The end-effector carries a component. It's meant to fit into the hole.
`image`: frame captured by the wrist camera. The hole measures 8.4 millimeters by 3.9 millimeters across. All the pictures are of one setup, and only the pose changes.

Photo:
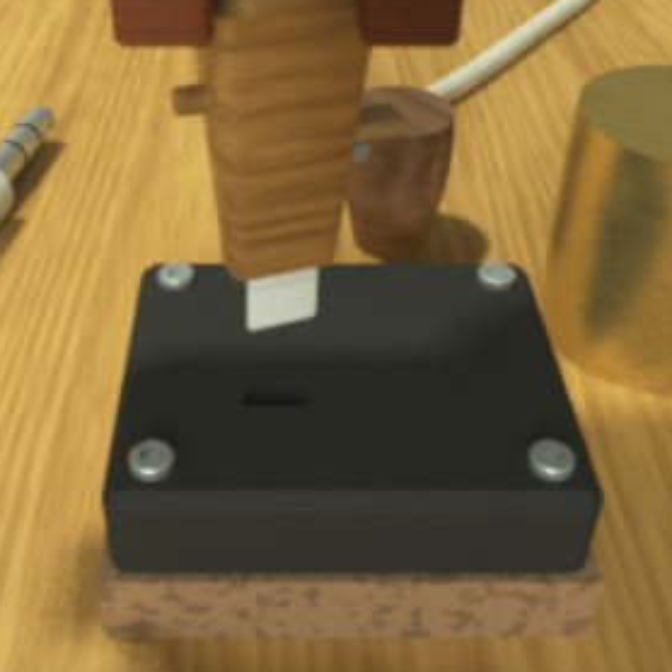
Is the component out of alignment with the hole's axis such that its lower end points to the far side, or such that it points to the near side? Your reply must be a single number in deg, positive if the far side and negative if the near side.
-2.3
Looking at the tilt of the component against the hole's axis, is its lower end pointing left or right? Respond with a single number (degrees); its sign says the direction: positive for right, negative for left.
-0.9
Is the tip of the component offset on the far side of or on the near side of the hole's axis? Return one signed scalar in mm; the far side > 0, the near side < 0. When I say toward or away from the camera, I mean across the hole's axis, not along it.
-3
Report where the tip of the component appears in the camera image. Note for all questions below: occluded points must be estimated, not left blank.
(277, 314)

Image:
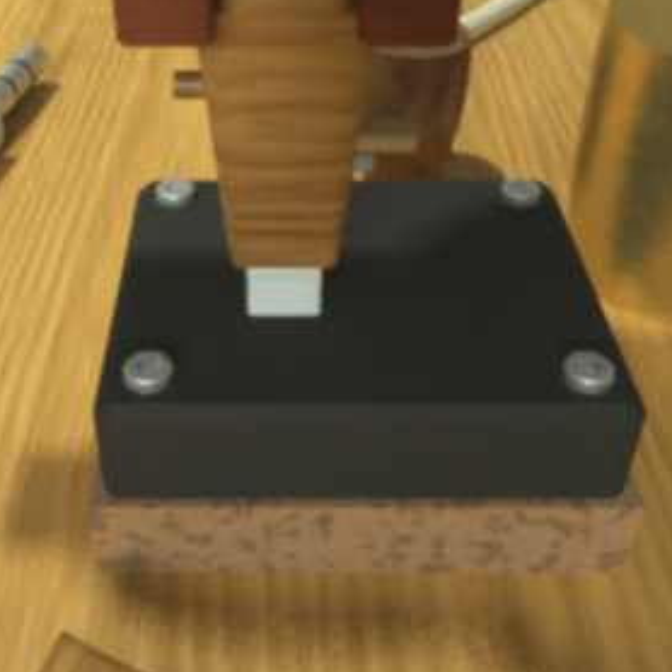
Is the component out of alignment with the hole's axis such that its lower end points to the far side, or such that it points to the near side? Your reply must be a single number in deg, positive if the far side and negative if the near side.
0.0
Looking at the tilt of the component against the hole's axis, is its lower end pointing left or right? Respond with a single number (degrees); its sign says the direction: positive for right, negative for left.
0.0
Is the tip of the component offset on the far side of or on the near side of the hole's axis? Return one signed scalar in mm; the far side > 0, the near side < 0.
0
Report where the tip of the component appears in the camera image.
(283, 306)

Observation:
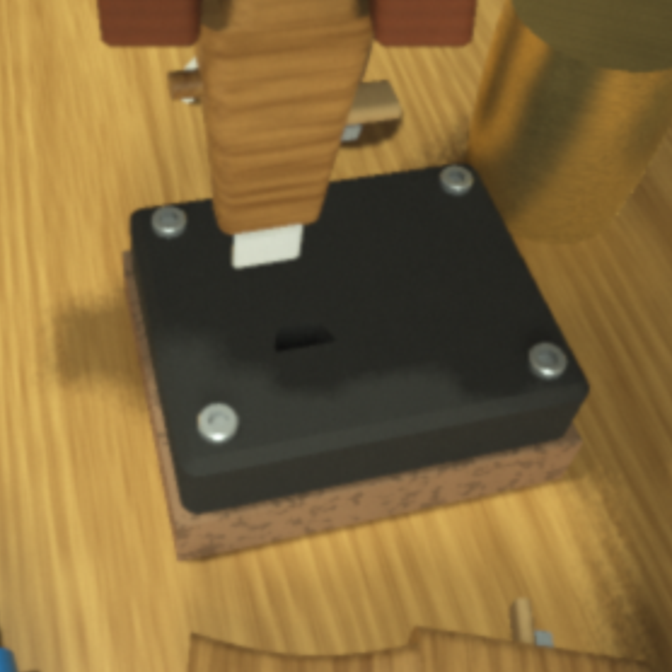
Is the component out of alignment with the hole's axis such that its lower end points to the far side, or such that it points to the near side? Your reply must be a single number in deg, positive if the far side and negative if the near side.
0.0
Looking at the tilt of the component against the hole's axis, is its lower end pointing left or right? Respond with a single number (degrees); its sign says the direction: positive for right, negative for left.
0.0
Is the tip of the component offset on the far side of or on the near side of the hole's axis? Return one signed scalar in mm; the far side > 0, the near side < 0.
-3
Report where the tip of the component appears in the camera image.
(262, 252)

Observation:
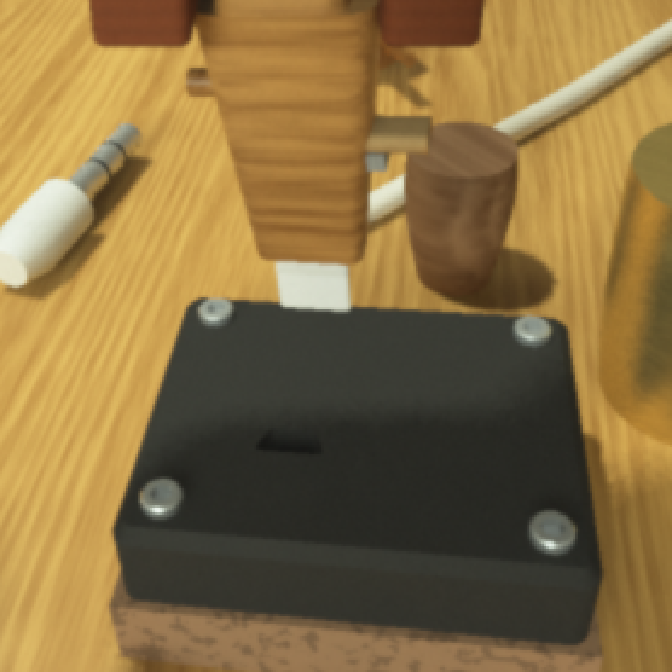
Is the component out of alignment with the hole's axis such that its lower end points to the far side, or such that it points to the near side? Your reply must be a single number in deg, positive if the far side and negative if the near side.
0.9
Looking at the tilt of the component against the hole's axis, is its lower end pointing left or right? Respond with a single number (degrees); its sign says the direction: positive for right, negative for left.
3.3
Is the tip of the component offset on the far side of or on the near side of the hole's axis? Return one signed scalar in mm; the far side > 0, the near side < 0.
0
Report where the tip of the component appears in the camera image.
(317, 299)

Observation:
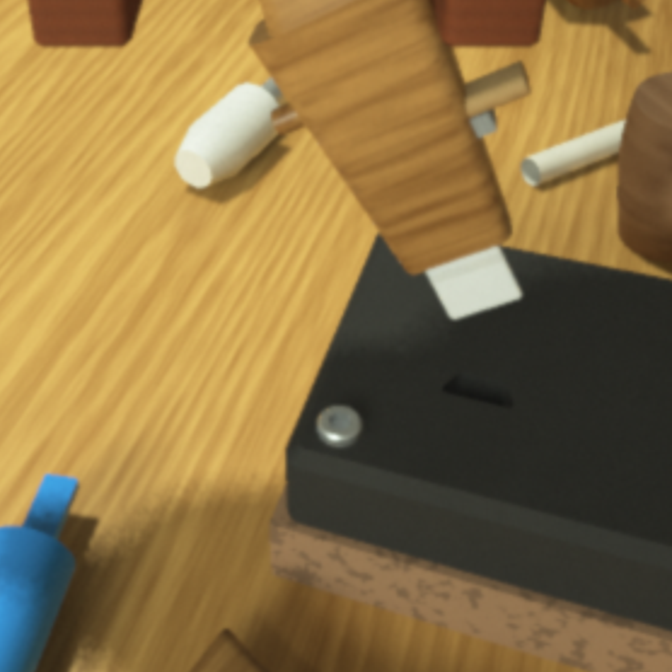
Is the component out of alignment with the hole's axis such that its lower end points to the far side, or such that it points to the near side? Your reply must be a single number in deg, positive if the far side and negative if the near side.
-4.1
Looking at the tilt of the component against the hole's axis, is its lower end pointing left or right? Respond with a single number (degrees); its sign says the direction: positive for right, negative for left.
28.6
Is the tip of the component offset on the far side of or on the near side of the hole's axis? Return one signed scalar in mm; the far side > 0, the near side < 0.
-3
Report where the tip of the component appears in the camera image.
(486, 299)

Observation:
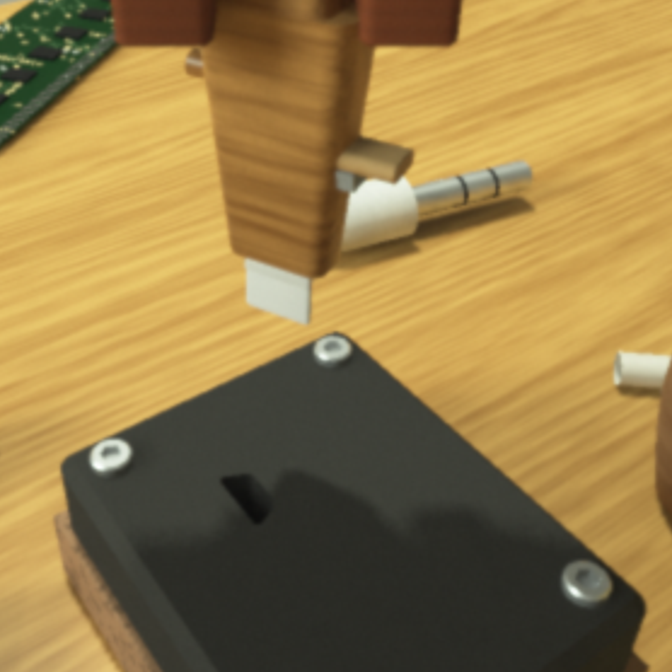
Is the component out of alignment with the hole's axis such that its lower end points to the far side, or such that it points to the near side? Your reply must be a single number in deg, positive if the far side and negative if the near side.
0.0
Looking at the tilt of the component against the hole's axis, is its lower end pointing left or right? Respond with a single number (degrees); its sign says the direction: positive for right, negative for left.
0.0
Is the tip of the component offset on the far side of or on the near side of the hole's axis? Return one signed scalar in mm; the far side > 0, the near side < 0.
8
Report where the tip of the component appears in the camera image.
(284, 306)

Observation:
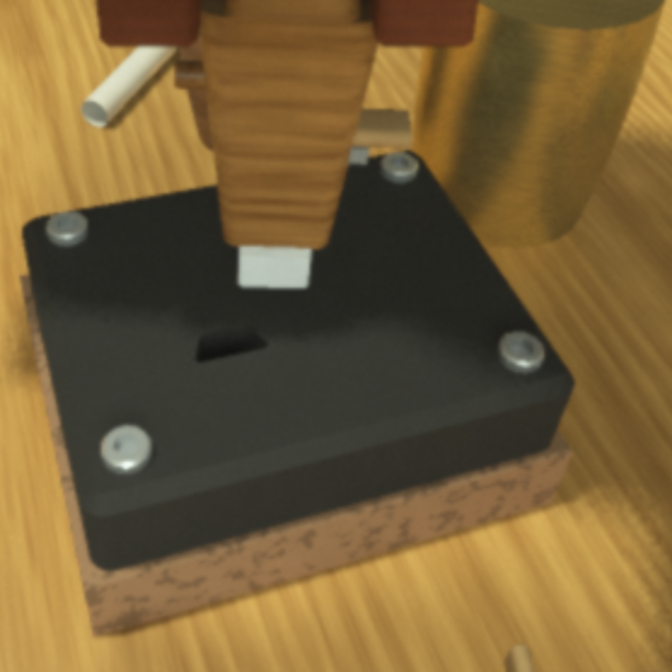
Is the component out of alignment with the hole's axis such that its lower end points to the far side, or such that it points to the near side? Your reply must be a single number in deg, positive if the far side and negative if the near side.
0.0
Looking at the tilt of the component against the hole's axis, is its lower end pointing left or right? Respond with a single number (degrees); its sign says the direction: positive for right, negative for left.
0.0
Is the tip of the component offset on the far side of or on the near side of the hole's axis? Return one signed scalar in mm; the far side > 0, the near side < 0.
7
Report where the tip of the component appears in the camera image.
(273, 276)

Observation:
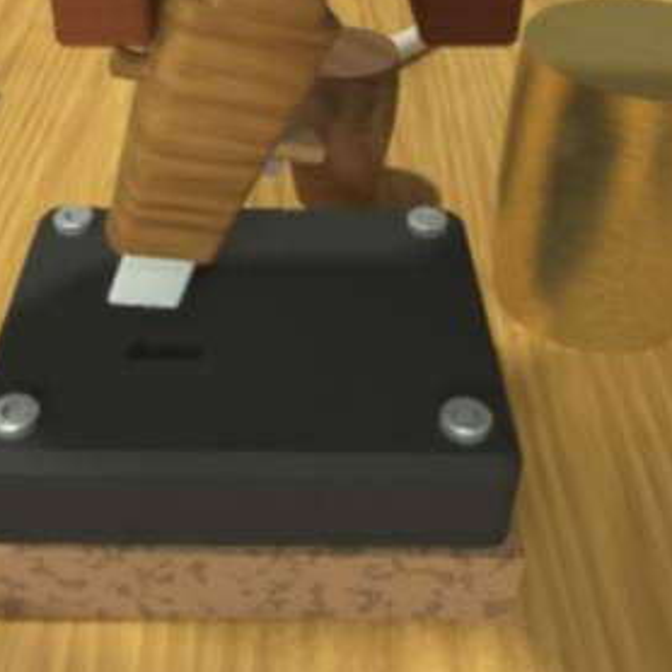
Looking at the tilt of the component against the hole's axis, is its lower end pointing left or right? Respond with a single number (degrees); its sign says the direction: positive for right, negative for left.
-20.7
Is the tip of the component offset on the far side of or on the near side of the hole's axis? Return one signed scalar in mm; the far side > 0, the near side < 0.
4
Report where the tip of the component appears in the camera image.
(140, 295)
